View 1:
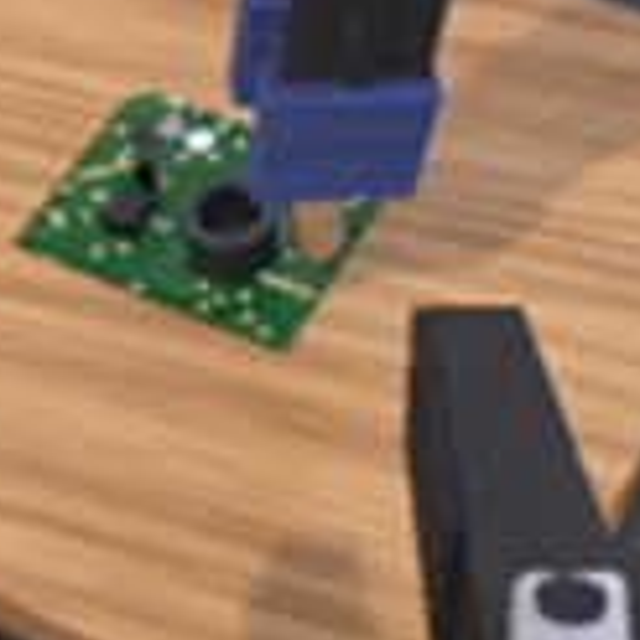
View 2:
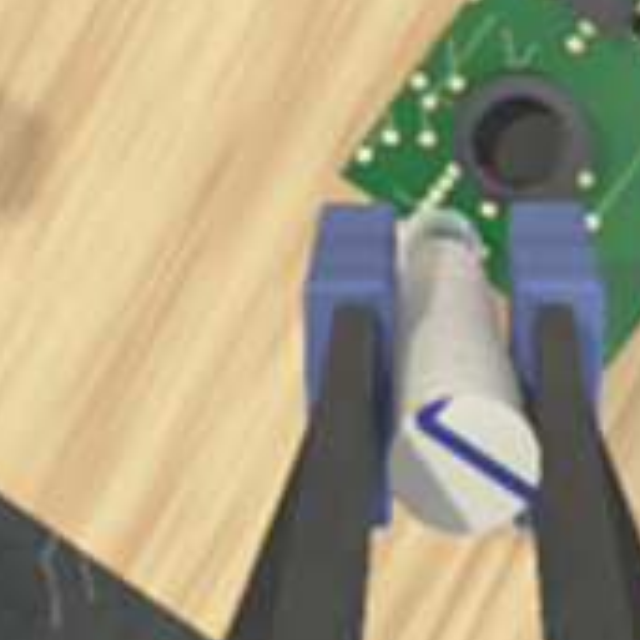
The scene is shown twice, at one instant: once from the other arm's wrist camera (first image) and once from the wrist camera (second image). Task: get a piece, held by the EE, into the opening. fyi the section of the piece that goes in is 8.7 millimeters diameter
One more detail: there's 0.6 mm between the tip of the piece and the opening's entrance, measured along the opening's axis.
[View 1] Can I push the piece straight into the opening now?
Not yet. Tilt the piece's rear end 6° left, pivoting on its tip. Shift the piece 11.4 mm left and 7.6 mm to the far side. Then guide it straight in.
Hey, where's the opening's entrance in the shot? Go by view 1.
(228, 208)
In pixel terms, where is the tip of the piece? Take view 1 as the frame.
(310, 239)
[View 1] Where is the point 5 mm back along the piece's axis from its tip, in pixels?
(312, 215)
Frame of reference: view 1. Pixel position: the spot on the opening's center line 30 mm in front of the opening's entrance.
(212, 61)
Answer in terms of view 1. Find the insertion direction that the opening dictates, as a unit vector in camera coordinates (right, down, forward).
[0.06, 0.57, 0.82]
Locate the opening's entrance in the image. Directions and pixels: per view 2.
(520, 143)
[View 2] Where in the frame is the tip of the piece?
(437, 247)
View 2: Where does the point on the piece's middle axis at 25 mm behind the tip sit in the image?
(447, 332)
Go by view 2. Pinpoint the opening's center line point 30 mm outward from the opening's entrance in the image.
(541, 193)
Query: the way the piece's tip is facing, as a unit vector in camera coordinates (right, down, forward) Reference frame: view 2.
[-0.05, -0.24, 0.97]
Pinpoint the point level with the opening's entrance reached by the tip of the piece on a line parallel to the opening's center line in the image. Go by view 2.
(437, 246)
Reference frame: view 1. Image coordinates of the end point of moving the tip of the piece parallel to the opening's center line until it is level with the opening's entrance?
(310, 242)
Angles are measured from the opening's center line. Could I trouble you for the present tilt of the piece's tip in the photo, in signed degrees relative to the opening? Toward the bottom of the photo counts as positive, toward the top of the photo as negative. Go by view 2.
-6°
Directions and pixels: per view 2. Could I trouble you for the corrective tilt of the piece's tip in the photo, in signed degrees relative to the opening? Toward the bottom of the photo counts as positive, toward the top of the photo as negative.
+6°
